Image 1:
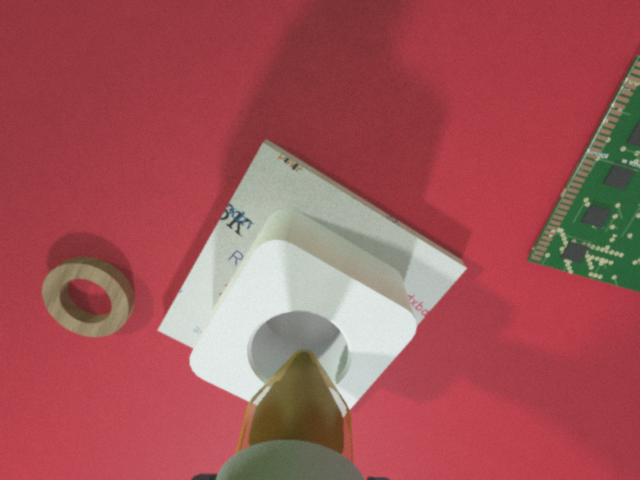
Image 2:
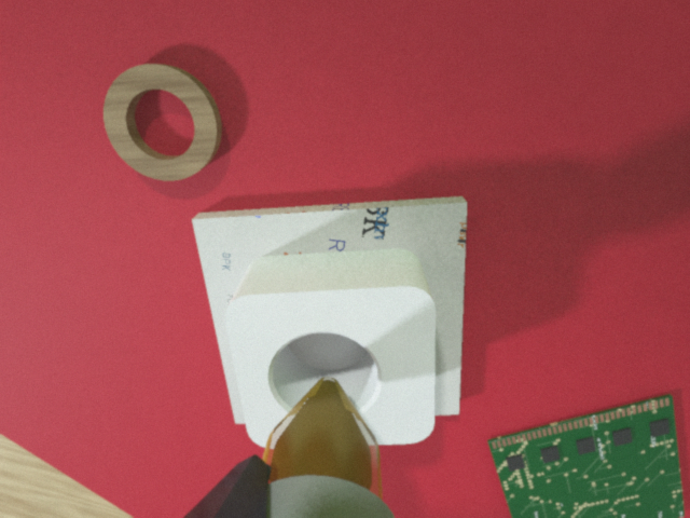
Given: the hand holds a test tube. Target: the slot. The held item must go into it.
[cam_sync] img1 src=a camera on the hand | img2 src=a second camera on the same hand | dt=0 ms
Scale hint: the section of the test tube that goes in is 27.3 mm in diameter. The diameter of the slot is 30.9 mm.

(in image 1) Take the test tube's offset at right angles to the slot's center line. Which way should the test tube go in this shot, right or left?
It should go left.
